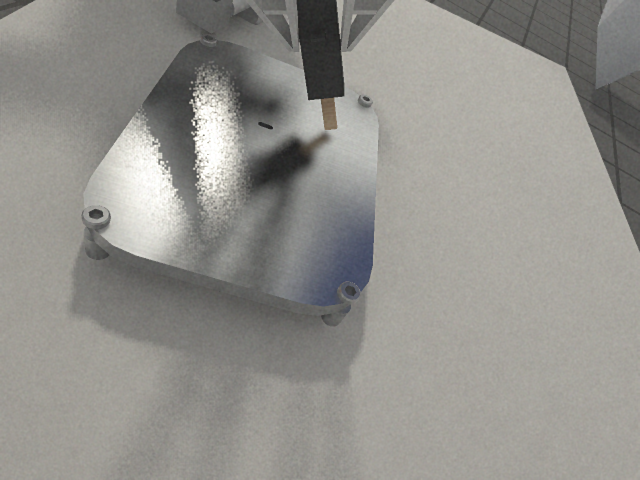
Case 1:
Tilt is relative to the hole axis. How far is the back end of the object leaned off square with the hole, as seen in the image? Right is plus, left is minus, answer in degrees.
-28°

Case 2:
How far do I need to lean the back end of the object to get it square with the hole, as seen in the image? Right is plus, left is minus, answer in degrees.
28°

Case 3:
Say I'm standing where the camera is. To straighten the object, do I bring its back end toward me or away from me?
Toward

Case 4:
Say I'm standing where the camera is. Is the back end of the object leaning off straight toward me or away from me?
Away

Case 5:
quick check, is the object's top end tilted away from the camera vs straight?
yes

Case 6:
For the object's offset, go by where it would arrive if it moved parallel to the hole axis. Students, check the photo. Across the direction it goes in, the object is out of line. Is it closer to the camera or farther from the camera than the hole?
Farther

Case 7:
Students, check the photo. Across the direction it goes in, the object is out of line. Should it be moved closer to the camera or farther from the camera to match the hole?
Closer

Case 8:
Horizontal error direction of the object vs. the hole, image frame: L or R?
R

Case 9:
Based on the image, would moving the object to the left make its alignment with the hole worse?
No

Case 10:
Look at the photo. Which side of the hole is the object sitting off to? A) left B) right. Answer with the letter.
B
